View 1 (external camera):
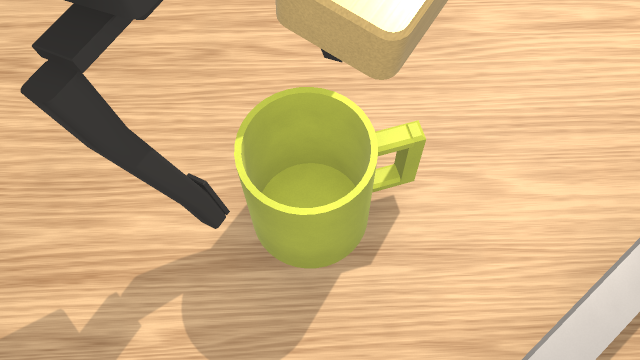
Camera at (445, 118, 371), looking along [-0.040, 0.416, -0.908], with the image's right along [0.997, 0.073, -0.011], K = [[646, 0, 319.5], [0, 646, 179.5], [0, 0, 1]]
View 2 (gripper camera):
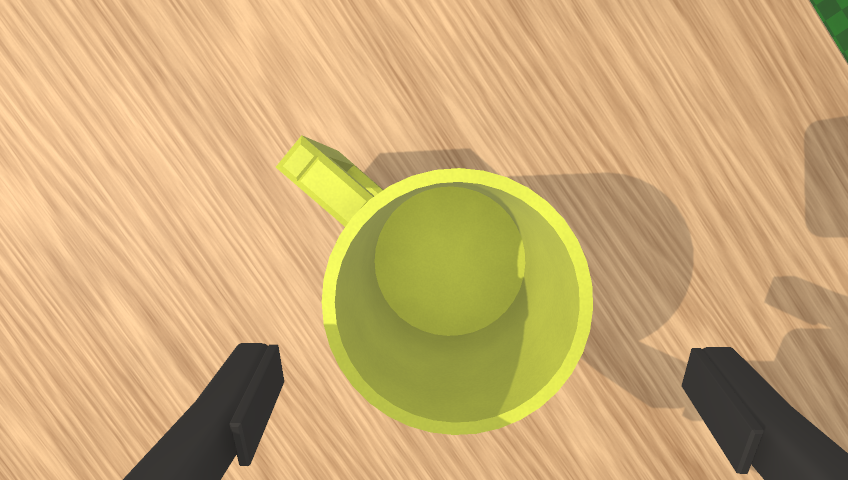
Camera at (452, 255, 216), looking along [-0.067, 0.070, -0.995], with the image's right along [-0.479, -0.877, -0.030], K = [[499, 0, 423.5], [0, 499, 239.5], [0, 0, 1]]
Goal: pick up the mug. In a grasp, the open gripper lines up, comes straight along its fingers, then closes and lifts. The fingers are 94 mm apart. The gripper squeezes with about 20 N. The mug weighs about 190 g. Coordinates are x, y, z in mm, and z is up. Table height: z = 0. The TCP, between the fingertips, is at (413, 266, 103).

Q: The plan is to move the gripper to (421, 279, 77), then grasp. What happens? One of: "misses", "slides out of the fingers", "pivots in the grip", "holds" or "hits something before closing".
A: holds
